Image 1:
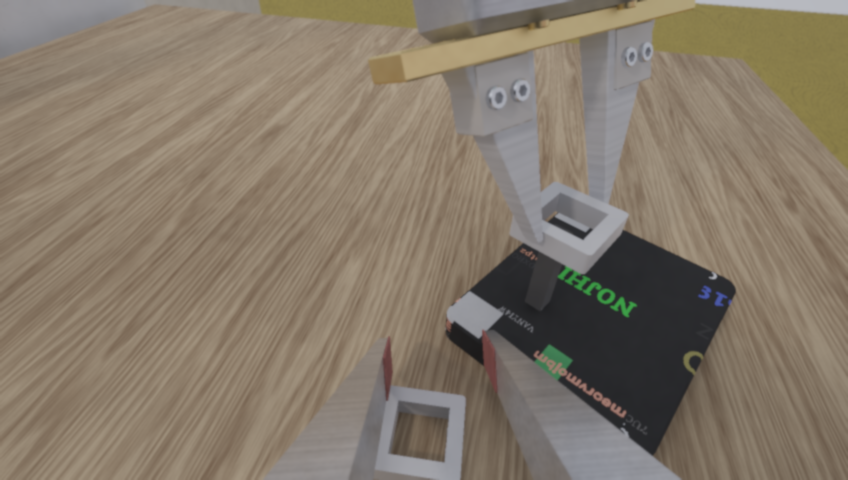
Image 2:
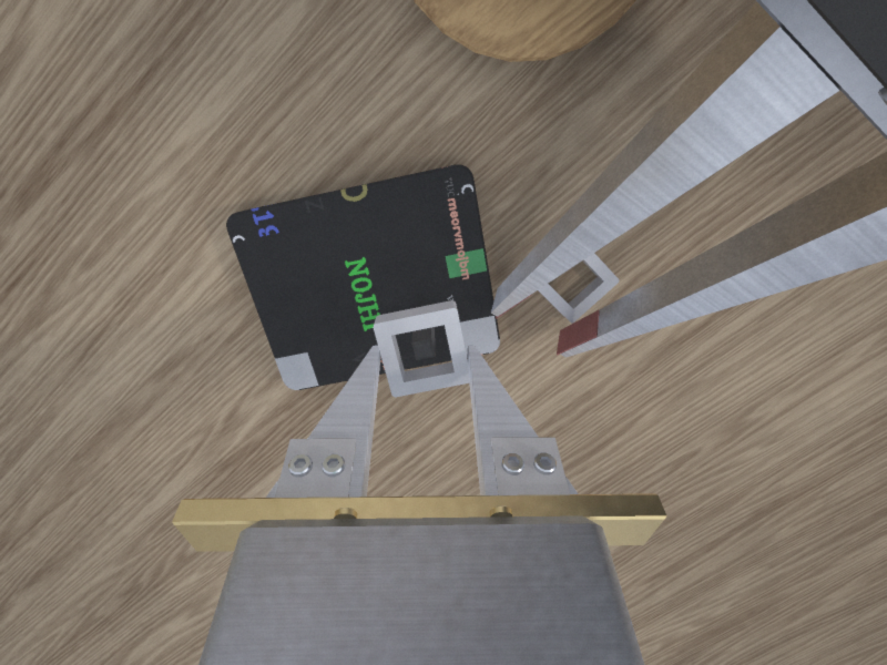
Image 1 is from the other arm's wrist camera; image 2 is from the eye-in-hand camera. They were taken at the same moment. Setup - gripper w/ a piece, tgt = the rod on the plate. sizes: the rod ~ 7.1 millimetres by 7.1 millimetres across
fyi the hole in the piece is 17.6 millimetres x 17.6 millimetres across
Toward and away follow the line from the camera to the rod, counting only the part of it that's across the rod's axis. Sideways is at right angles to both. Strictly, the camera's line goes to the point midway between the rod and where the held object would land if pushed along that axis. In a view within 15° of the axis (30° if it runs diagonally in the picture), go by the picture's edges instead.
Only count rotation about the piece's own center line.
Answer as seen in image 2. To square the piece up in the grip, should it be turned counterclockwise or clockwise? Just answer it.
clockwise
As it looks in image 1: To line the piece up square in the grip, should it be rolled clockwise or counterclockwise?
clockwise
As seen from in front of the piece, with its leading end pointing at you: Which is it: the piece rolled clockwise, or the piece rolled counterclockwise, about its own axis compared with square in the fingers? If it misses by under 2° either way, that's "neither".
clockwise
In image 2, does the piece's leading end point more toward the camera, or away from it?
away
